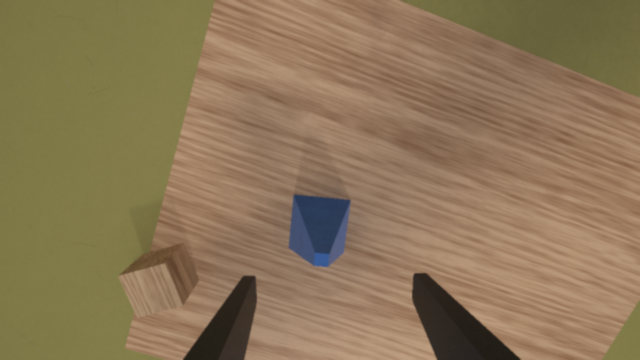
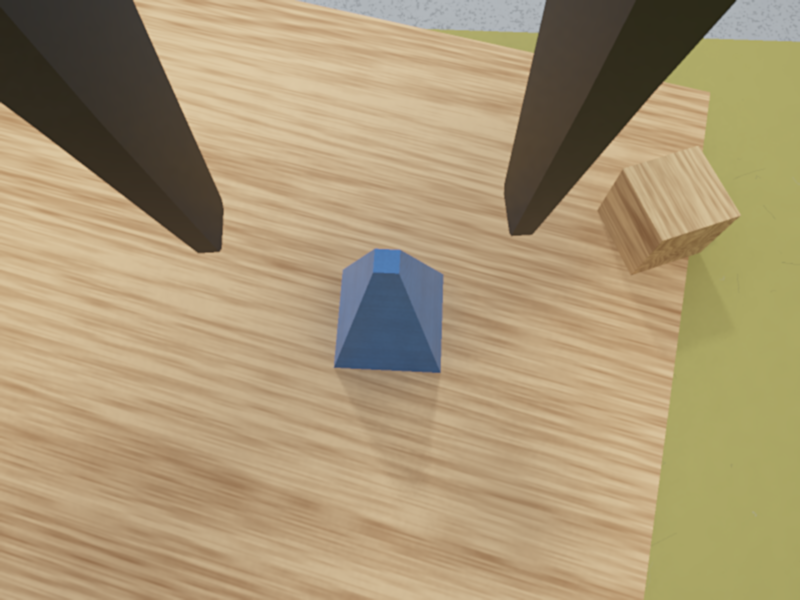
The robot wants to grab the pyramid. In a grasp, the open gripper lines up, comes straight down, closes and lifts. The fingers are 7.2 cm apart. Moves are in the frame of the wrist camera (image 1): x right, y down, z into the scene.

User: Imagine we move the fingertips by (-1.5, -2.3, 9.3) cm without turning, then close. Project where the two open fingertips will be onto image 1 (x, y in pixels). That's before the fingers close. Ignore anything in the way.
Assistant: (260, 216) and (356, 215)

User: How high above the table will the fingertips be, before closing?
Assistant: 0.9 cm

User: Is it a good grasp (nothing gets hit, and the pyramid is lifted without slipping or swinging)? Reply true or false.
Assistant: true

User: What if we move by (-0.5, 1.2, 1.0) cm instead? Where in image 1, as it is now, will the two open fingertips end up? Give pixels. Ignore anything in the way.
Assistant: (249, 305) and (396, 302)
